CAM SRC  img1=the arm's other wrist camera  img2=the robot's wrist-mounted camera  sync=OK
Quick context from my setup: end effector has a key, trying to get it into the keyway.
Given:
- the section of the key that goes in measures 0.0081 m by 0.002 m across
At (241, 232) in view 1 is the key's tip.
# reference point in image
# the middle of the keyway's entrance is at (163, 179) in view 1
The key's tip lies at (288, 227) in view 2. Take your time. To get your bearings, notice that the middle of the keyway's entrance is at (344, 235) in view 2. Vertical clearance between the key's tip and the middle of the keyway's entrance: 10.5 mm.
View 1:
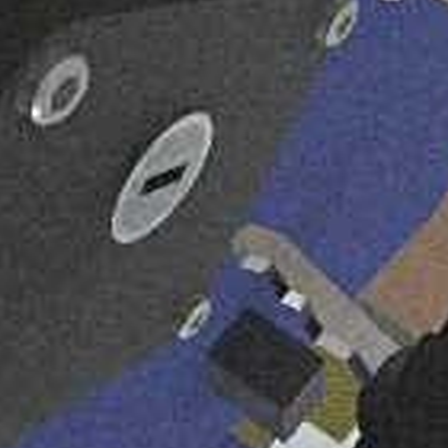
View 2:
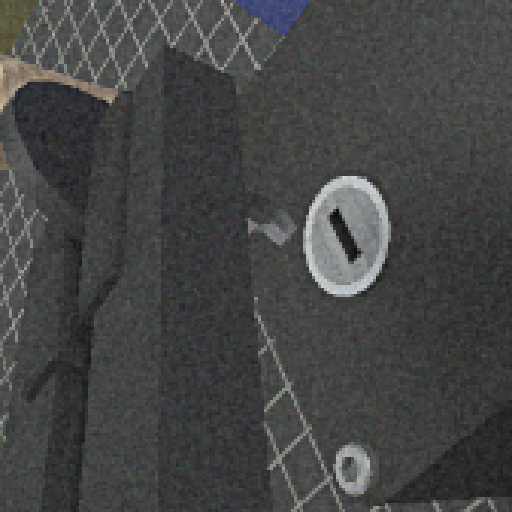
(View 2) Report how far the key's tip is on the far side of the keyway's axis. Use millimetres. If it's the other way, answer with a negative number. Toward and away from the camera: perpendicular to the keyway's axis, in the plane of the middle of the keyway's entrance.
0.1
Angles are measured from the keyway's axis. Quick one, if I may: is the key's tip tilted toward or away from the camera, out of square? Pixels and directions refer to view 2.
Away
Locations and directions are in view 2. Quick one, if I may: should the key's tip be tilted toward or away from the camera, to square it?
Toward
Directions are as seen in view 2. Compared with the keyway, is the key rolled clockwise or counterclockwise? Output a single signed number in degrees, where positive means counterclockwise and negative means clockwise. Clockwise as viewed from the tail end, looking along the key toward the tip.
3
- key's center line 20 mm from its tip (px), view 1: (370, 357)
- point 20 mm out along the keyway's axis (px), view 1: (309, 281)
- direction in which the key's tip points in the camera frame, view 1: [-0.72, -0.70, -0.05]
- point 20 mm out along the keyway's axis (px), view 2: (234, 221)
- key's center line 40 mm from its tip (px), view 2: (59, 157)
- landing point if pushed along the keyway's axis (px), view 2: (344, 234)
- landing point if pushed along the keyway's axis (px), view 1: (164, 178)
